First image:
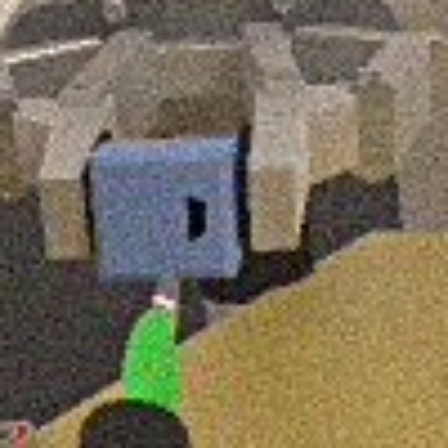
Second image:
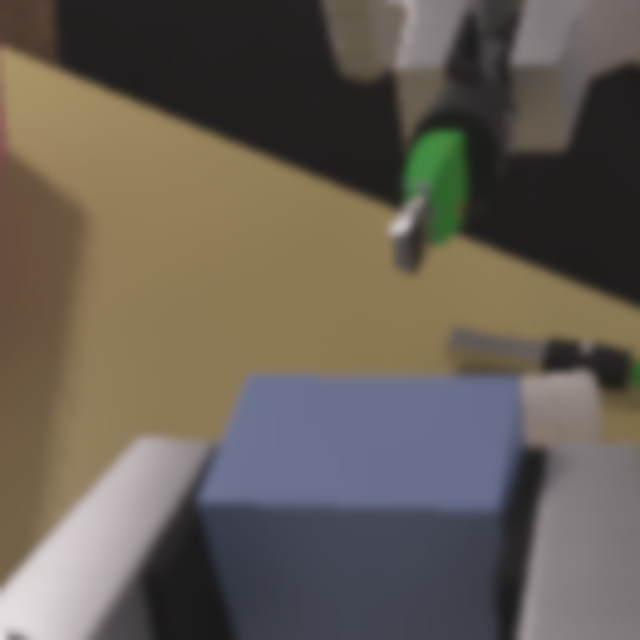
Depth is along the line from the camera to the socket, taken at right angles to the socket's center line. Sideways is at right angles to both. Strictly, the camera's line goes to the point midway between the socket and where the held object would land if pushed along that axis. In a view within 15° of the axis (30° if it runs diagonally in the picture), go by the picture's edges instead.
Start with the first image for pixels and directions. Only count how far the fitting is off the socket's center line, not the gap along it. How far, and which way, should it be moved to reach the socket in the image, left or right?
1 mm left
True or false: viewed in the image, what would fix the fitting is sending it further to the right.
False
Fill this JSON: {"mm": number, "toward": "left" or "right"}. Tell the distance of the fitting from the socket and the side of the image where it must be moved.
{"mm": 1, "toward": "left"}
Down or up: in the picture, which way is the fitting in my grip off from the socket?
down
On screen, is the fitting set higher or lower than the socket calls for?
lower
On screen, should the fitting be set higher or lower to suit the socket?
higher
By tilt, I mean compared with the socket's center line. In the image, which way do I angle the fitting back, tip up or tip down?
Tip down
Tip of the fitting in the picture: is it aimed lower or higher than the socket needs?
higher
